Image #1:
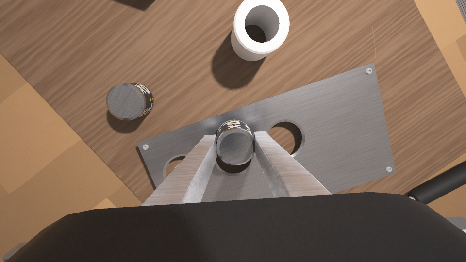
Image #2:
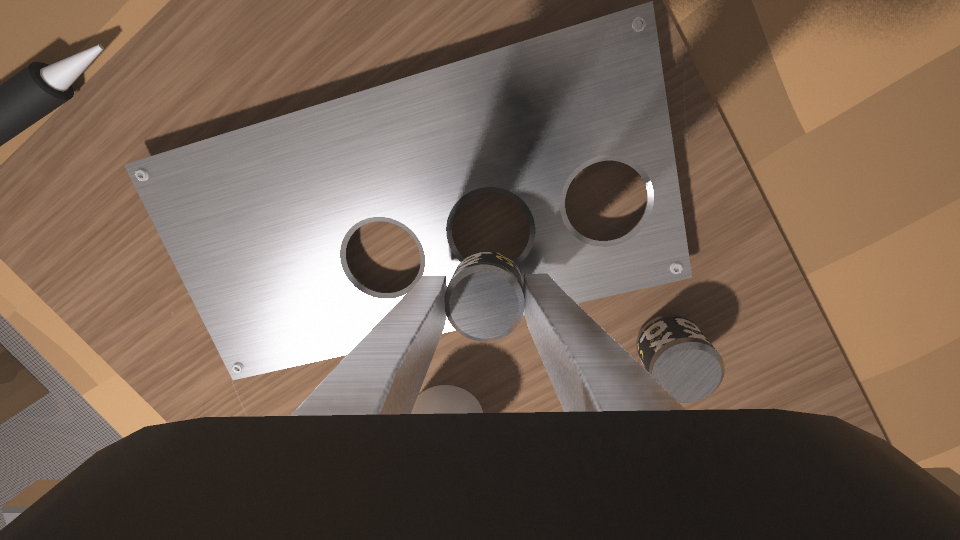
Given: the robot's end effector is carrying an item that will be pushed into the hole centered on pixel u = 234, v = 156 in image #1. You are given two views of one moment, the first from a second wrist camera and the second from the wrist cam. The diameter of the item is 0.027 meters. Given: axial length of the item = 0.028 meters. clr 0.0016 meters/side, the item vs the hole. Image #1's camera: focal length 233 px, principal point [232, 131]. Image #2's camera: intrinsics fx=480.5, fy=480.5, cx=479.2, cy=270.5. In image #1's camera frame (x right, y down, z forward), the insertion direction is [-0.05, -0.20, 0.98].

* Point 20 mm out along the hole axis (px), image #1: [235, 164]

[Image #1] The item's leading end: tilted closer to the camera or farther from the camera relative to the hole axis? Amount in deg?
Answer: Closer, 6 degrees

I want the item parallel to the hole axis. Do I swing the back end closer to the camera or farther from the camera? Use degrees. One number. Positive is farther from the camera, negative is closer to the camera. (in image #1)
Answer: -6

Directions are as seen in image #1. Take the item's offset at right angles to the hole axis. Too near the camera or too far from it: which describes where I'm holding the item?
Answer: Too near the camera.
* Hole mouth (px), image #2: [490, 231]
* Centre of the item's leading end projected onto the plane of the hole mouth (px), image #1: [233, 134]
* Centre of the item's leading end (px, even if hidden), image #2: [487, 283]
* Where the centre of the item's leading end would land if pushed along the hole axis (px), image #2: [488, 278]
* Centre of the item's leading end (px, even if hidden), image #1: [233, 135]
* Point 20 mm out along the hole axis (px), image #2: [488, 246]
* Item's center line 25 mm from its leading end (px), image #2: [484, 302]
